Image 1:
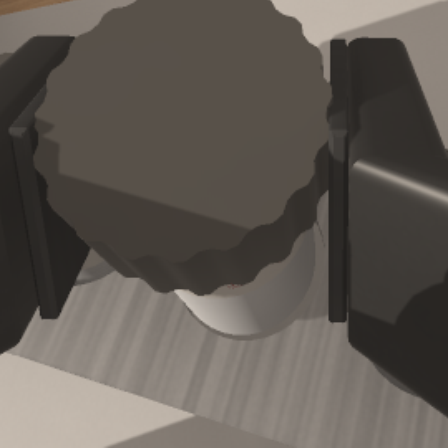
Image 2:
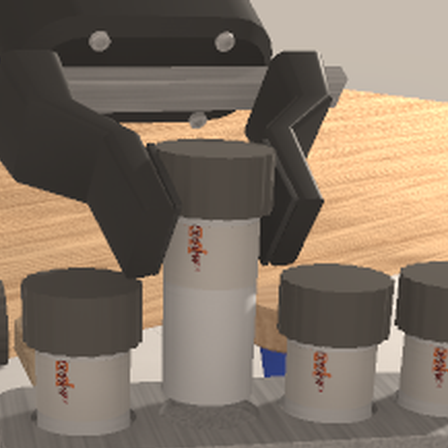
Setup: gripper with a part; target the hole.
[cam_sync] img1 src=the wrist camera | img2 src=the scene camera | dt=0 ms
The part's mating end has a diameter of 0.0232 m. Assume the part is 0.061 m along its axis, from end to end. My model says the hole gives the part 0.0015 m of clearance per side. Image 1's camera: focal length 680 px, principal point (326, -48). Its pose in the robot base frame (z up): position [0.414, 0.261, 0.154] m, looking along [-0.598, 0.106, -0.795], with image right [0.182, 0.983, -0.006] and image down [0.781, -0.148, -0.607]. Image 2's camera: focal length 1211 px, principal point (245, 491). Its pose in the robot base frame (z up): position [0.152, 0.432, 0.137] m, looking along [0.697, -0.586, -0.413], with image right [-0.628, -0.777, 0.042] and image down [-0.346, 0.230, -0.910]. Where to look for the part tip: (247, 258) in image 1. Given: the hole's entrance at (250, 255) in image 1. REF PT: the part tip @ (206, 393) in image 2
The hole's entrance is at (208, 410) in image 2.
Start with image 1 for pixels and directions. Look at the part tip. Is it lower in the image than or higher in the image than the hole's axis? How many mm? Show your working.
Tip at (247, 258), hole at (250, 255)
Gap along the axis ≈ 4.2 mm
Pushed straight in, it lands at (249, 264)
Its miss has a component of 8.8 px down in the image
Scale that way ≈ 6.12 px/mm
Offset = 8.8 / 6.12 = 1.4 mm
=> Lower, 1.4 mm

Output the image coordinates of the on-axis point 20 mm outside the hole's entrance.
(237, 222)

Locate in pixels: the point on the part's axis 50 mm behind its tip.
(201, 147)

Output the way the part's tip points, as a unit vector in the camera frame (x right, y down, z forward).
[0.01, 0.61, 0.79]

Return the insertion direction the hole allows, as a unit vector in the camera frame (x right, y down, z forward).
[0.01, 0.61, 0.79]

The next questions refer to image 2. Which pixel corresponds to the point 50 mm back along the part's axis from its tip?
(213, 195)

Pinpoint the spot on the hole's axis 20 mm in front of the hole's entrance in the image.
(211, 335)

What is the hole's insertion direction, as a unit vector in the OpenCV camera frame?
[-0.04, 0.91, 0.41]

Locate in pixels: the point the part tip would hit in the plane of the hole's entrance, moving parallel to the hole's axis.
(206, 408)
